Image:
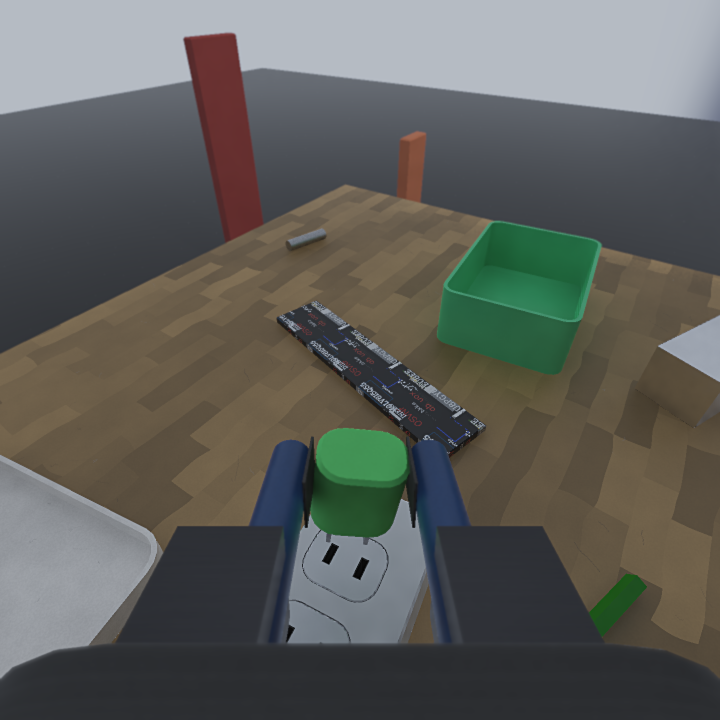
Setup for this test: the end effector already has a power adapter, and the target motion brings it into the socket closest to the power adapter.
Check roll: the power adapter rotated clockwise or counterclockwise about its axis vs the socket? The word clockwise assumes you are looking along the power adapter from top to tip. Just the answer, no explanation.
counterclockwise

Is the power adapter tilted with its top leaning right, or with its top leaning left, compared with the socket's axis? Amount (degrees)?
right, 7.6°

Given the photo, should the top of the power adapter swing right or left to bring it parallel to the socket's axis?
left

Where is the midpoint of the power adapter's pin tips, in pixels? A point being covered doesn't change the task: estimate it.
[346, 535]

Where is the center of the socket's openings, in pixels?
[345, 561]

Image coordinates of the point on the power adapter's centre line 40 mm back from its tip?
[362, 462]

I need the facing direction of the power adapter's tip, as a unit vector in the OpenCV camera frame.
[-0.13, 0.77, 0.62]

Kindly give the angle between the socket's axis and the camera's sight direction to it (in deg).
25.6°

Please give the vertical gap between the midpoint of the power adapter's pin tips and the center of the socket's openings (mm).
18.7 mm

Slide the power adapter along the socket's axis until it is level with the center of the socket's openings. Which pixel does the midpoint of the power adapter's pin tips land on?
[347, 561]
